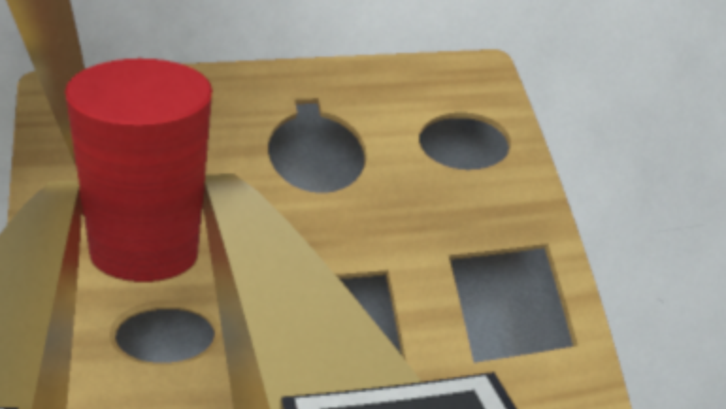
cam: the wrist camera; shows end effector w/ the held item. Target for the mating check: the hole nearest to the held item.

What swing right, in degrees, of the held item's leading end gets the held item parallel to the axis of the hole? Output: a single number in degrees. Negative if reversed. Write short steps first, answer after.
Leading end at (143, 255)
30 mm back along its center line: (140, 152)
If it were straight, that would be at (139, 150)
The difference has a component of 1.8 px right
At about 7.33 px/mm, that's 1.8 / 7.33 = 0.2 mm
Its back end leans asin(0.2 / 30) = 0° that way
Answer: 0
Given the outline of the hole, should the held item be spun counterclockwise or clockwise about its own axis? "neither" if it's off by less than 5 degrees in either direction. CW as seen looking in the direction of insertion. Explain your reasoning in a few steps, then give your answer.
Across its leading end, its midline runs from (90, 254) to (197, 255)
Matched to the hole, that would run from (90, 256) to (197, 252)
So it's rolled about 3° clockwise
Answer: neither
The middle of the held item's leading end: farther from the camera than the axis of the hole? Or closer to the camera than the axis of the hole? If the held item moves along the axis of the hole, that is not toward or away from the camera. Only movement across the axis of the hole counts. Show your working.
Leading end at (143, 255), hole at (165, 332)
Gap along the axis ≈ 27.6 mm
Pushed straight in, it lands at (146, 321)
Its miss has a component of 11.5 px farther from the camera
Scale that way ≈ 4.63 px/mm
Offset = 11.5 / 4.63 = 2.5 mm
Answer: farther
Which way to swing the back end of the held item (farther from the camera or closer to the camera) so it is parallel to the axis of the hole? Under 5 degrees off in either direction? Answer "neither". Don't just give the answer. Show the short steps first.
Leading end at (143, 255)
30 mm back along its center line: (140, 152)
If it were straight, that would be at (139, 150)
The difference has a component of 2.8 px closer to the camera
At about 5.93 px/mm, that's 2.8 / 5.93 = 0.5 mm
Its back end leans asin(0.5 / 30) = 1° that way, so its leading end points farther from the camera
Answer: neither
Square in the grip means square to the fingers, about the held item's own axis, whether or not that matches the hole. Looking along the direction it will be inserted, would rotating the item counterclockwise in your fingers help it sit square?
Yes
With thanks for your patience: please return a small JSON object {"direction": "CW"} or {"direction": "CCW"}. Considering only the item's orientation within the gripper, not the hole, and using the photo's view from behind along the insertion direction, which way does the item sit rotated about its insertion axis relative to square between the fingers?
{"direction": "CW"}
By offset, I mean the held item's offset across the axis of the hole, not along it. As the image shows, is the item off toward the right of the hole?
No
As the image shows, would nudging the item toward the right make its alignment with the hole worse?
No
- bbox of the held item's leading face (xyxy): [89, 227, 197, 283]
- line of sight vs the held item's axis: 28 degrees
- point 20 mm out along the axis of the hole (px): (165, 287)
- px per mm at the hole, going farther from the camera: 4.7
